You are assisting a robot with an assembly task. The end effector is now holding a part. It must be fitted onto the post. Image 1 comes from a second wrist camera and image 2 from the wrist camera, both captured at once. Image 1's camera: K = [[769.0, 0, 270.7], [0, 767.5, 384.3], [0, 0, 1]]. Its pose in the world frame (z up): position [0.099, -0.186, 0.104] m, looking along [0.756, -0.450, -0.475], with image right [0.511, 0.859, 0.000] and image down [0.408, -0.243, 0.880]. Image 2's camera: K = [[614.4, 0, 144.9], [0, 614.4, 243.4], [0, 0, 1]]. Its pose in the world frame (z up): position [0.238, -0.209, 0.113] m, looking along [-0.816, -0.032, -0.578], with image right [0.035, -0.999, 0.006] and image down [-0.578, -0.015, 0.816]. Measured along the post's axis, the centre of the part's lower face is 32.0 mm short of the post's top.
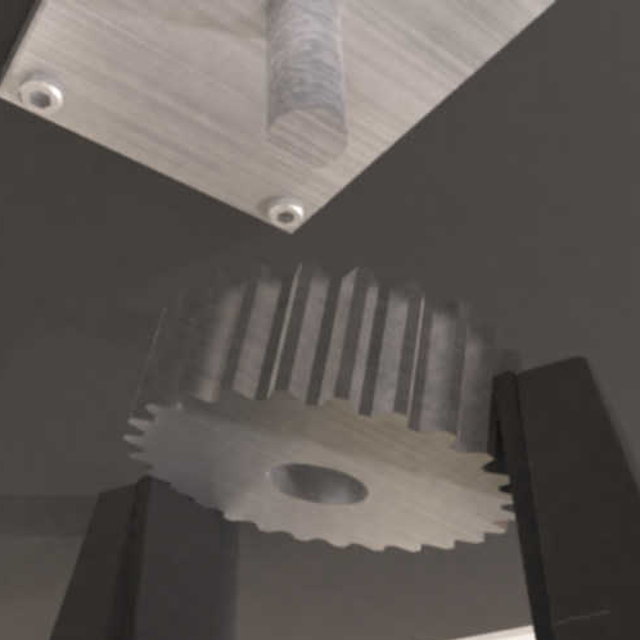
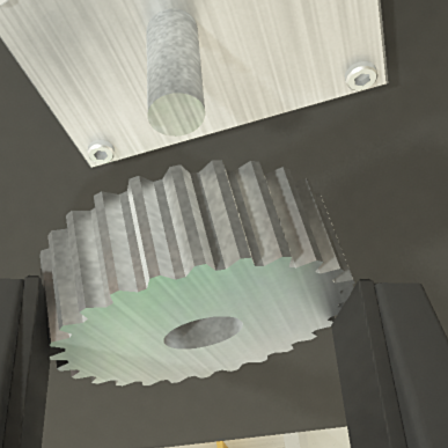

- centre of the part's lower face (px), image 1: [336, 376]
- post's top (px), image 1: [307, 140]
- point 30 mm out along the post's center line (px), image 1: [313, 344]
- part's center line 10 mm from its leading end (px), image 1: [321, 459]
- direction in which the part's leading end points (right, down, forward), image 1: [0.20, -0.87, 0.46]
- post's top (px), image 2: [176, 115]
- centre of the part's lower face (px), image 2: [182, 249]
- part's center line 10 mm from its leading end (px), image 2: [198, 313]
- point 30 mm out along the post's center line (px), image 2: [183, 254]
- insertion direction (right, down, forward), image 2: [-0.01, -0.82, 0.58]
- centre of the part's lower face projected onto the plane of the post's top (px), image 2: [175, 96]
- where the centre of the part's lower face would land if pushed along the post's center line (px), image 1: [326, 161]
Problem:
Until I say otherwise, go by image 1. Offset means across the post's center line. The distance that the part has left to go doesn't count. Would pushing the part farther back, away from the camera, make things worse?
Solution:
Yes
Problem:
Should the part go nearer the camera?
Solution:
Yes
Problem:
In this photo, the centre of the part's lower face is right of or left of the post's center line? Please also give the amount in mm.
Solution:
2.4 mm right
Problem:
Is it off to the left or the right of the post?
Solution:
right
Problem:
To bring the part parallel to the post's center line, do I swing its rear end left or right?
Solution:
right
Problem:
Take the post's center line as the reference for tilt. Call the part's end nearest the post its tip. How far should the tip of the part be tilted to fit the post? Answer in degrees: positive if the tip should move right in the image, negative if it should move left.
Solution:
-11.3°
